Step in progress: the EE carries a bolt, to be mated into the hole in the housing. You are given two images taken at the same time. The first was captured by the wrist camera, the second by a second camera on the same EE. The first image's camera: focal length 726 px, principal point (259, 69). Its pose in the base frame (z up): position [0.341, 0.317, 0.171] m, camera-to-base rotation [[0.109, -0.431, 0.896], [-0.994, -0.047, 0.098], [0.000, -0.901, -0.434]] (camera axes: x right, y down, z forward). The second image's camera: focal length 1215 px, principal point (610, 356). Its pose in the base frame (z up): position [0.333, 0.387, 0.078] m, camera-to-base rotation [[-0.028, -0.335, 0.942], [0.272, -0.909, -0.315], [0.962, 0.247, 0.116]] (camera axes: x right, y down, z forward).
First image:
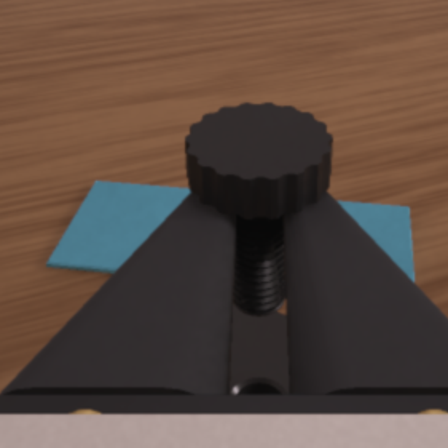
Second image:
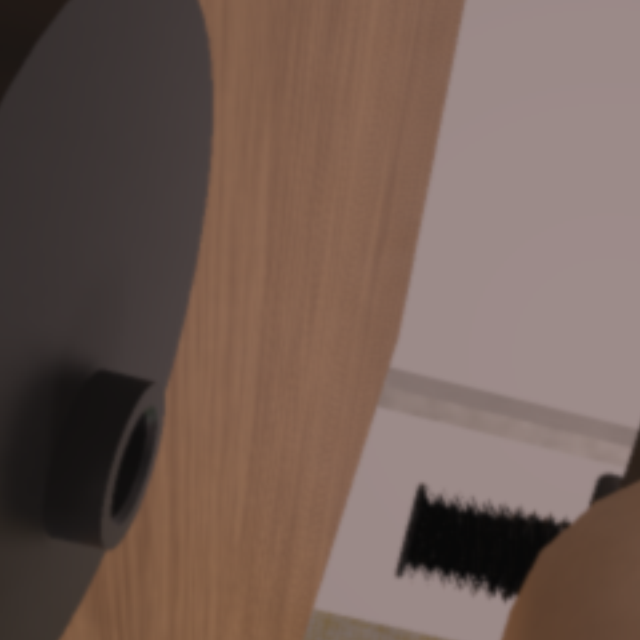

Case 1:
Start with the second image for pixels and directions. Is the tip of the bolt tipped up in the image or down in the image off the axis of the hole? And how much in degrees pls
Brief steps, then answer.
Tip at (406, 529)
10 mm back along its center line: (504, 552)
If it were straight, that would be at (504, 552)
The difference has a component of 0.1 px down in the image
At about 10.1 px/mm, that's 0.1 / 10.1 = 0.0 mm
Its tail end leans asin(0.0 / 10) = 0° that way
=> 0°
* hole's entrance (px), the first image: (259, 402)
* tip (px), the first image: (258, 298)
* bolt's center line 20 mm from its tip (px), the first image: (258, 208)
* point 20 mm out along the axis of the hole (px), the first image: (259, 326)
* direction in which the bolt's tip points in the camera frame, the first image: [0.00, 0.90, 0.44]
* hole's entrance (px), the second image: (134, 465)
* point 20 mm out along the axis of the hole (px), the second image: (338, 513)
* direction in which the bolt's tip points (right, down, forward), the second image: [-0.96, -0.25, -0.11]
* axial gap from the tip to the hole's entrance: 26.9 mm
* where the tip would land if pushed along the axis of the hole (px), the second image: (135, 465)
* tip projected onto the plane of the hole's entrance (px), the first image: (259, 401)

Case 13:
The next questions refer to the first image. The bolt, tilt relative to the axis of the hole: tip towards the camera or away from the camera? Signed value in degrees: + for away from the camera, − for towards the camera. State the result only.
0
